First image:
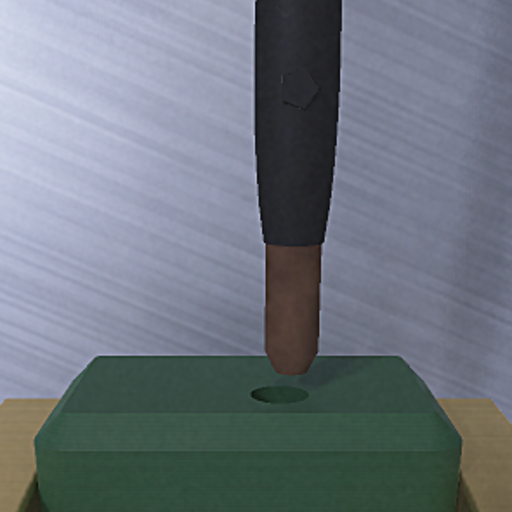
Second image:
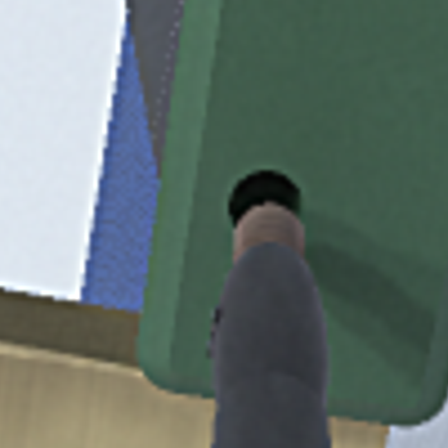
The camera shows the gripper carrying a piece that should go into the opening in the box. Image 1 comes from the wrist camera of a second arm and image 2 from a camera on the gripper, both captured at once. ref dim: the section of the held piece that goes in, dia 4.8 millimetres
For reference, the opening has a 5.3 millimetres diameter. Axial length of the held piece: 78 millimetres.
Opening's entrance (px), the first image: (279, 394)
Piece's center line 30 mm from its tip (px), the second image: (270, 380)
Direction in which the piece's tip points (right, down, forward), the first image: [0.00, 0.93, 0.37]
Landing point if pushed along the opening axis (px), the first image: (290, 393)

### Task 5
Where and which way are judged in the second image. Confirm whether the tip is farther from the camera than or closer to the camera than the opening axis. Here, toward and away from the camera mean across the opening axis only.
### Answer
Farther
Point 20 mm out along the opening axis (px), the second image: (266, 296)

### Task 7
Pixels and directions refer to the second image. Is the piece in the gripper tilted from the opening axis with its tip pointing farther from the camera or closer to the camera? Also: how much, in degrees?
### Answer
0°
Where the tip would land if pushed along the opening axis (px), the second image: (269, 222)
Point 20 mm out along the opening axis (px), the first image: (282, 160)
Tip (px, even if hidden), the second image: (269, 230)
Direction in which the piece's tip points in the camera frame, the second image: [0.02, -0.45, 0.89]
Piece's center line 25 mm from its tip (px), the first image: (297, 65)
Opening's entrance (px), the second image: (266, 207)
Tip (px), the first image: (291, 370)
